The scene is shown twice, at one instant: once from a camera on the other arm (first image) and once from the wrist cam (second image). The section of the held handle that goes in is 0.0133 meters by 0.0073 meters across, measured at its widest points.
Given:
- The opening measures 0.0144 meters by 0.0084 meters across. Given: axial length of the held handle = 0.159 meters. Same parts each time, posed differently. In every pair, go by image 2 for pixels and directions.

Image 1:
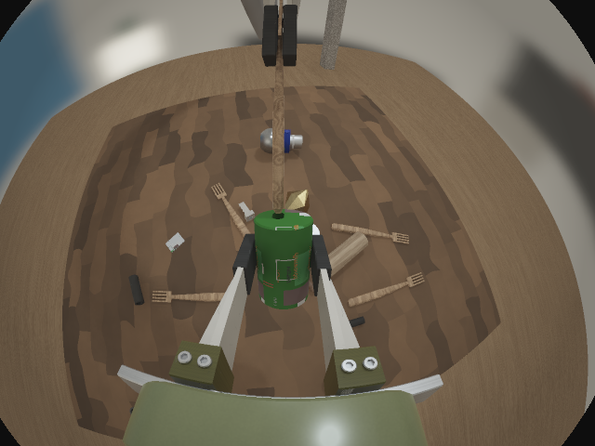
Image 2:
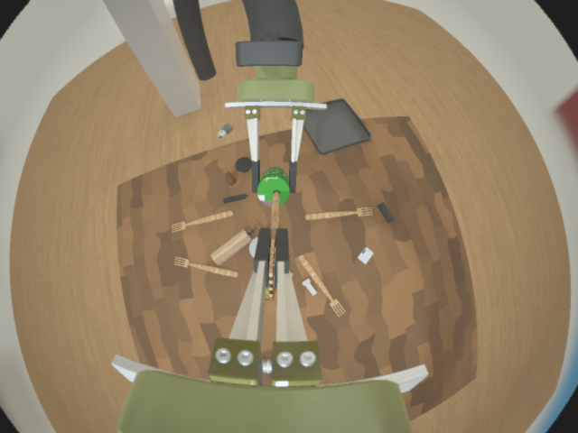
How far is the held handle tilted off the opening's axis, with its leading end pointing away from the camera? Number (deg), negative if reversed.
0
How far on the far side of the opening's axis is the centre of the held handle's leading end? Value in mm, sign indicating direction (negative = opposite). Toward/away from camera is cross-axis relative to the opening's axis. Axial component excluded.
0
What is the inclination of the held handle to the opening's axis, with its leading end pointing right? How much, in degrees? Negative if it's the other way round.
0
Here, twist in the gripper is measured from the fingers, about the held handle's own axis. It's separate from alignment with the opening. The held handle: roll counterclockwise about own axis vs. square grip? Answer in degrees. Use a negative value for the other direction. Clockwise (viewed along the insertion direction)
0

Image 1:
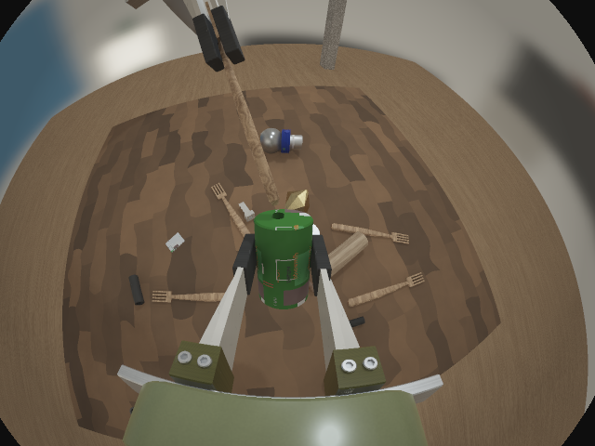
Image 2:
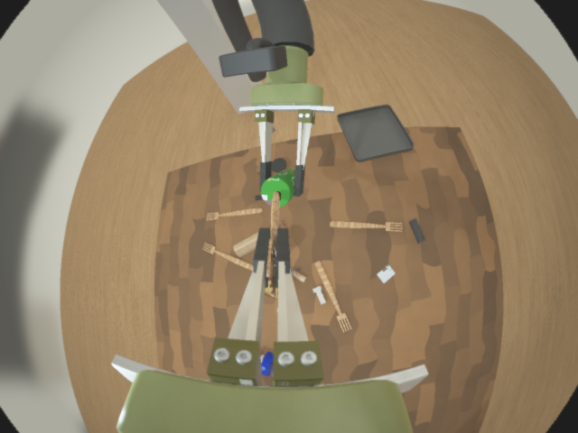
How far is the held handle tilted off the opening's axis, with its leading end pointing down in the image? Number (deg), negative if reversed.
-1
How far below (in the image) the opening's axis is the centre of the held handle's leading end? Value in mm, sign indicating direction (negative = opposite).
-4
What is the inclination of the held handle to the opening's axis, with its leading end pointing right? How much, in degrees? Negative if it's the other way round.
-19
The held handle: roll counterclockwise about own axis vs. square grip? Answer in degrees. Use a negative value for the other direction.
9
